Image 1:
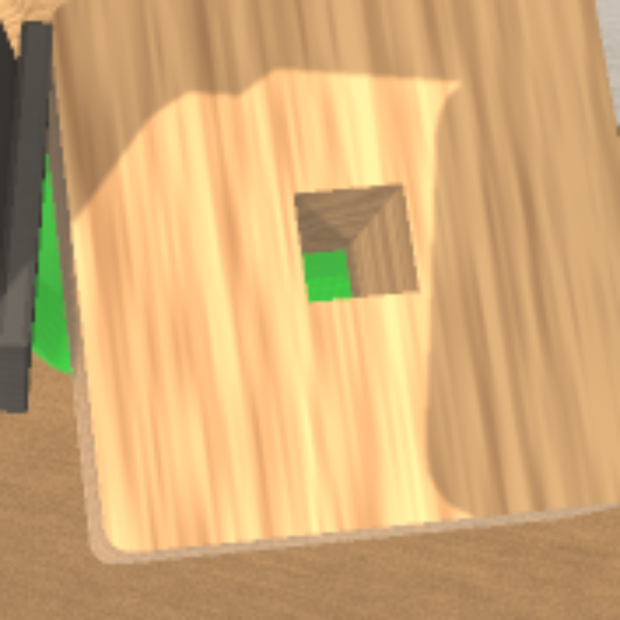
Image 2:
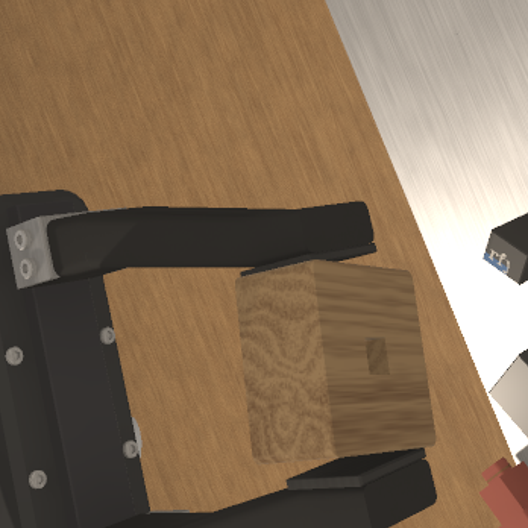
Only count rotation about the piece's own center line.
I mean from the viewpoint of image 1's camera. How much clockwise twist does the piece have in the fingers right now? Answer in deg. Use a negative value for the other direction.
-10

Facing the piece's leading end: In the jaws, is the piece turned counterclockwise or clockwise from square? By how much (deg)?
10° clockwise
